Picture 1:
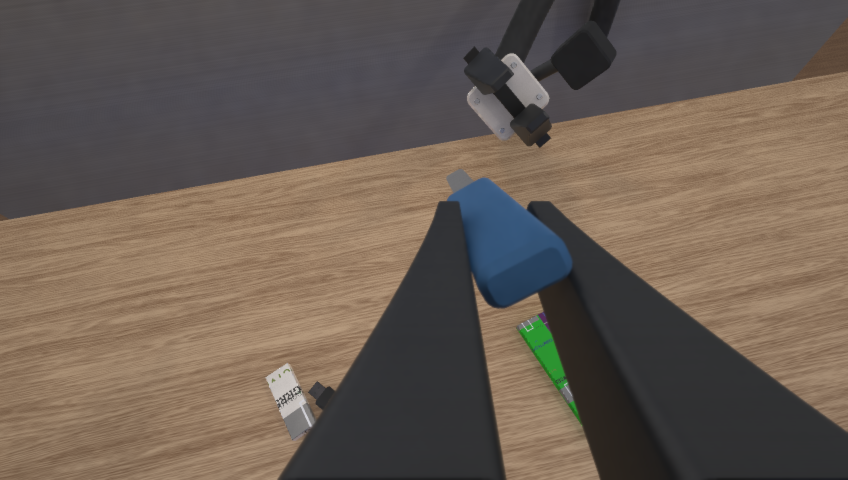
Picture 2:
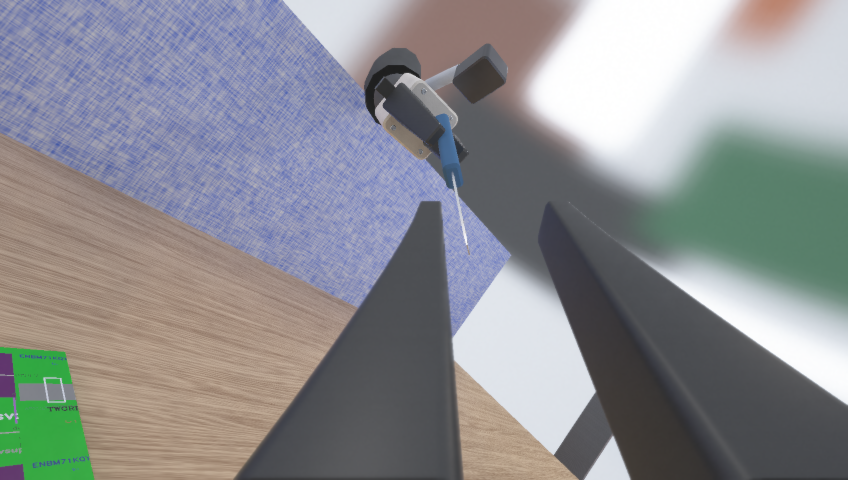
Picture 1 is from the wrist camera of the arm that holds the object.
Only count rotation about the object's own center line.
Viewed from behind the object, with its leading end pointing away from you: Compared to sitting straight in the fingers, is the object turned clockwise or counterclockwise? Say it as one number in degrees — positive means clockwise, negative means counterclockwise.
-30.0
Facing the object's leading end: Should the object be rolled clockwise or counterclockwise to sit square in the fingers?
counterclockwise
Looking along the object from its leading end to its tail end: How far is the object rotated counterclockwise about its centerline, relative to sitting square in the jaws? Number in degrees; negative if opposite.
-30.0
